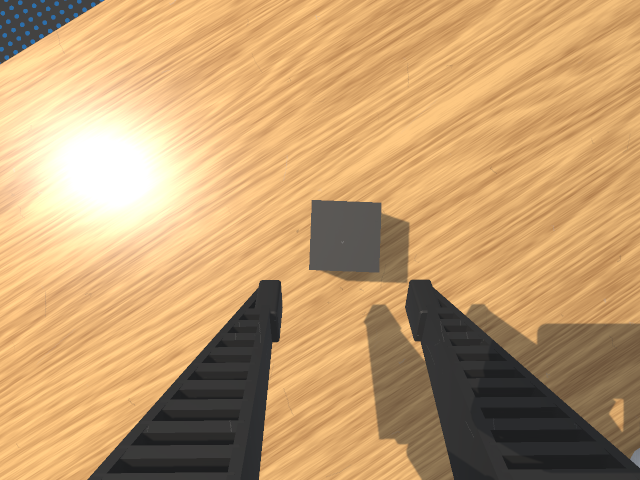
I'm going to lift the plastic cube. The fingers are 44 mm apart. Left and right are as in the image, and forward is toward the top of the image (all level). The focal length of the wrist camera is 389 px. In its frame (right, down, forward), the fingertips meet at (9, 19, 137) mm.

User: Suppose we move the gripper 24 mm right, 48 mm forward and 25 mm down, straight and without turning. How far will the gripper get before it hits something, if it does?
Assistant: All the way

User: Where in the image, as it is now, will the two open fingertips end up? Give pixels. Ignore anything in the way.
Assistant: (345, 173) and (450, 172)

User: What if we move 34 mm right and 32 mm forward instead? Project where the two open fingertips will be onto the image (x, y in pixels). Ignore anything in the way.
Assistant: (377, 204) and (500, 204)

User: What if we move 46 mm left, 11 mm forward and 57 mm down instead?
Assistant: (200, 259) and (288, 259)

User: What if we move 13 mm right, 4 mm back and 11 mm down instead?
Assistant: (319, 302) and (434, 302)

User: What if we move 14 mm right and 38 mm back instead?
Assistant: (321, 402) and (446, 401)

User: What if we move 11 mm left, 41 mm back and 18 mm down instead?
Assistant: (258, 394) and (369, 393)

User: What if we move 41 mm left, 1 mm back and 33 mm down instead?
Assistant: (194, 288) and (296, 288)

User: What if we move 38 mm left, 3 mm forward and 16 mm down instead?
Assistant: (188, 282) and (300, 281)
